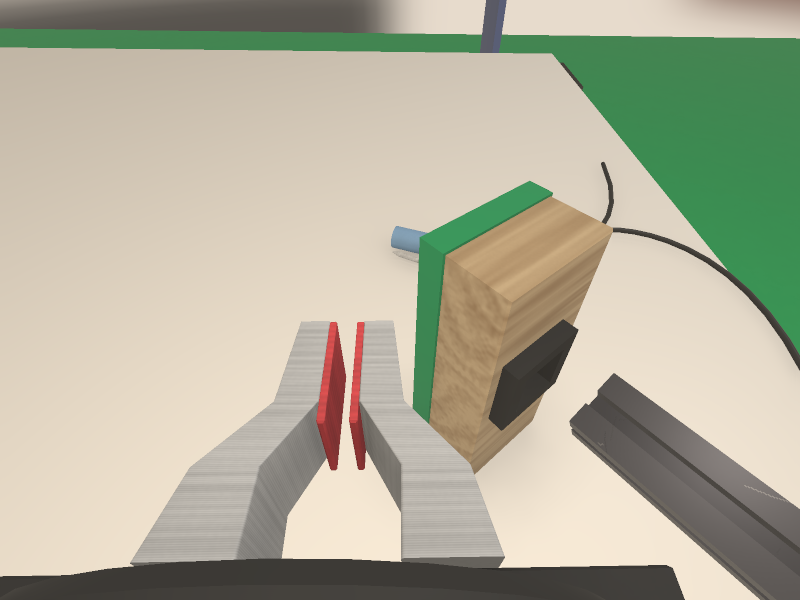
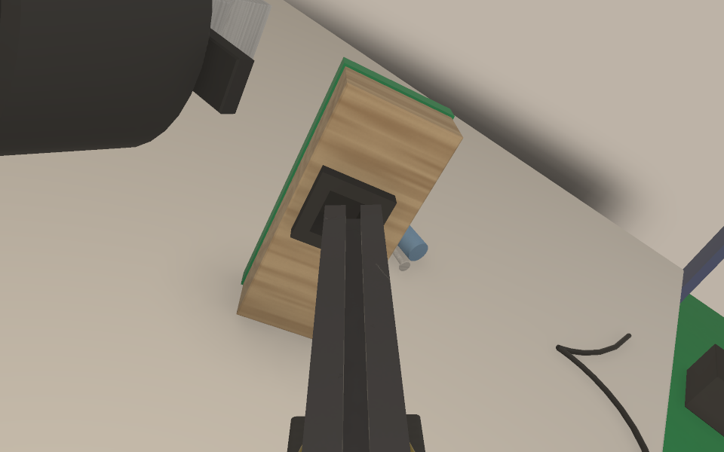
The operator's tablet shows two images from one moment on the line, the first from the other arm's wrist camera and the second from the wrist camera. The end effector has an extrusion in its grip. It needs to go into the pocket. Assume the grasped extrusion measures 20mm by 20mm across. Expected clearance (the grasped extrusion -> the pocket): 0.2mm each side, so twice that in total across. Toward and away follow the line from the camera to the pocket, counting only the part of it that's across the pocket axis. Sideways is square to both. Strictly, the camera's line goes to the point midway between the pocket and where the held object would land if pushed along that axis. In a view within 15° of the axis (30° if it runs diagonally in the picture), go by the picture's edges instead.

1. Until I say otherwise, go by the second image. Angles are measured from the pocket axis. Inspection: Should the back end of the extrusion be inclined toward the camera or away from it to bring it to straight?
The back end should be inclined 2° away from the camera.
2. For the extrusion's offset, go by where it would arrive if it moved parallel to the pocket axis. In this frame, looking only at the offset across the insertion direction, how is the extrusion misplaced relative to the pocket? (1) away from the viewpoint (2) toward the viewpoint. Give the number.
2
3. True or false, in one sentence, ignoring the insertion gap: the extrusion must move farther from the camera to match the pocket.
True, it must move farther from the camera.
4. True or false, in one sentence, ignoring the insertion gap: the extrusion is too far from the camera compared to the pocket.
False, it is not too far from the camera.
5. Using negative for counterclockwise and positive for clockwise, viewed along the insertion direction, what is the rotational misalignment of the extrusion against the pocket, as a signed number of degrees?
-26°
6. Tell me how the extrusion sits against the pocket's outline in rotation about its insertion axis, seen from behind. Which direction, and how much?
Counterclockwise, 26 degrees
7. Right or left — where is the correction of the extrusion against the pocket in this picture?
Left
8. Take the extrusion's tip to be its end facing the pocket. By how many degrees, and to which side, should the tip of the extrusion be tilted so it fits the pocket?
2° to the left
